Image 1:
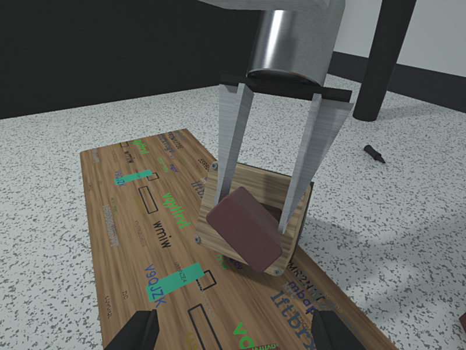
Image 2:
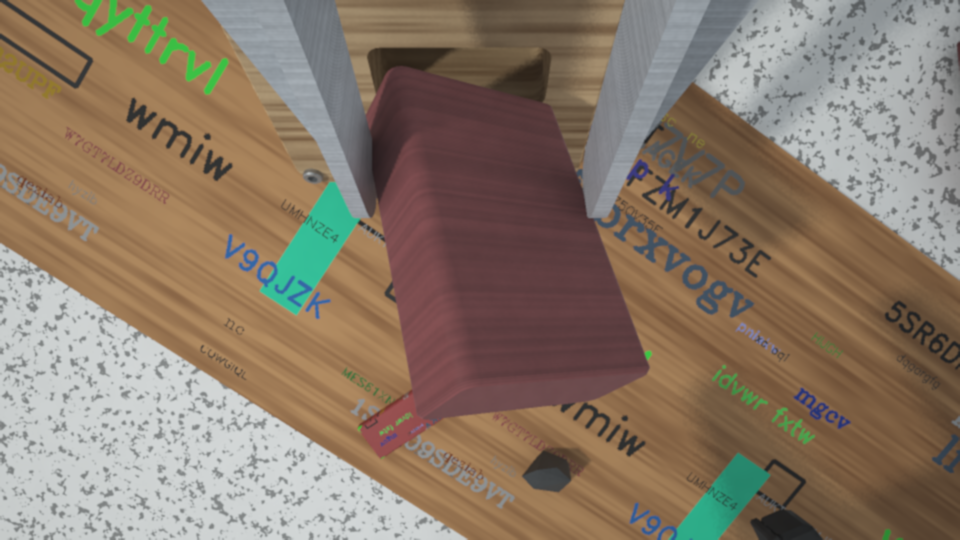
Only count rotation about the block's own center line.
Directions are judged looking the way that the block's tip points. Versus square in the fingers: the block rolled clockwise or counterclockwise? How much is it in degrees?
Clockwise, 30°
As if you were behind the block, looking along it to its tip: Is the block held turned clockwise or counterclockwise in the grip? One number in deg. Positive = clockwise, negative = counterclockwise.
30
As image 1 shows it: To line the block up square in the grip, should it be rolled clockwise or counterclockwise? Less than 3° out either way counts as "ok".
Counterclockwise
